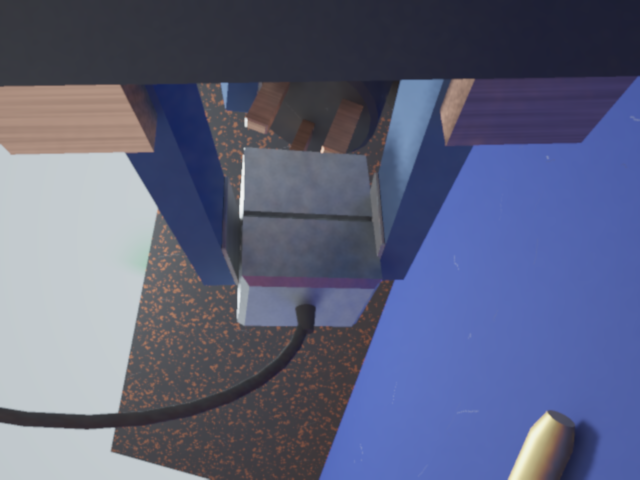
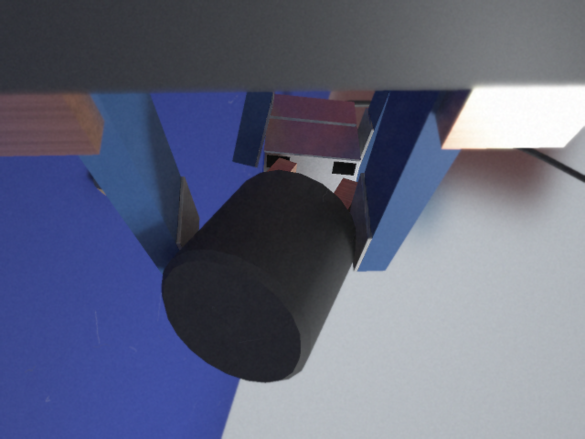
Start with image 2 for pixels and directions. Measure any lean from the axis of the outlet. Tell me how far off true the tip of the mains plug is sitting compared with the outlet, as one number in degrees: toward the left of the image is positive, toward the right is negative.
-20°
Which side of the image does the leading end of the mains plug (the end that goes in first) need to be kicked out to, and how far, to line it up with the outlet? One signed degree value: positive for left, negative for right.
20°
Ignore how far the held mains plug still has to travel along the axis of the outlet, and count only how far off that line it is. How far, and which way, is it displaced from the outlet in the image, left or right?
2.6 mm right
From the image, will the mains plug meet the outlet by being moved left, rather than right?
Yes
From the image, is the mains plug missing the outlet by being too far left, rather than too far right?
No
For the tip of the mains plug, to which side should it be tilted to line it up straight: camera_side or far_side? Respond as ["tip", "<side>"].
["tip", "camera_side"]
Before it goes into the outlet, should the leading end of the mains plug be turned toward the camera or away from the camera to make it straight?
toward
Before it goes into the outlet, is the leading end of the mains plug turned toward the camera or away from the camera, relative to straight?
away
